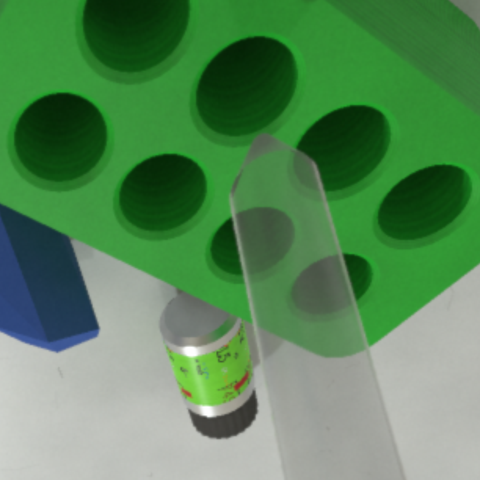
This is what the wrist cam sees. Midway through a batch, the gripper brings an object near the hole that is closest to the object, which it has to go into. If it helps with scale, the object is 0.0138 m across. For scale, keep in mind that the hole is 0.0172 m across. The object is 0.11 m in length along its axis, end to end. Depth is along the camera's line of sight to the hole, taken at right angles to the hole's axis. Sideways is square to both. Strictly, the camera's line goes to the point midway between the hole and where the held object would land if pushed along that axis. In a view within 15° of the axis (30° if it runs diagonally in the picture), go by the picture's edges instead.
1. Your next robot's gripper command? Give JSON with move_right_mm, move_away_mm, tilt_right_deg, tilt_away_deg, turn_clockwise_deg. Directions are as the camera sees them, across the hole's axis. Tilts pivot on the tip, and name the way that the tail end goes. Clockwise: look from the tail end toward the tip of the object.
{"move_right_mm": -0.6, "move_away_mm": -2.3, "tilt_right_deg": 0, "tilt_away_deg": 1, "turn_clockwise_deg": 0}
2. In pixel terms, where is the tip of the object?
(262, 143)
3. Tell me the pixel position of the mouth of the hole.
(247, 93)
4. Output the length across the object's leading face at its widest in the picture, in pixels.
23 px
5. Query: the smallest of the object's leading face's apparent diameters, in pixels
17 px
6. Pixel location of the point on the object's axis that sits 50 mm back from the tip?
(316, 367)
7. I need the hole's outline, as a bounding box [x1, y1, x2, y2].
[196, 40, 298, 140]
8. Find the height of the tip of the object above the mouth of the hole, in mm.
10.9 mm
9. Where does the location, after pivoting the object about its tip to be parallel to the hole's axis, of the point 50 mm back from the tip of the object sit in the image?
(314, 370)
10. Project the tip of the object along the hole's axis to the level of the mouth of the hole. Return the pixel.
(253, 104)
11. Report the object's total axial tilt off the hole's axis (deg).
1°
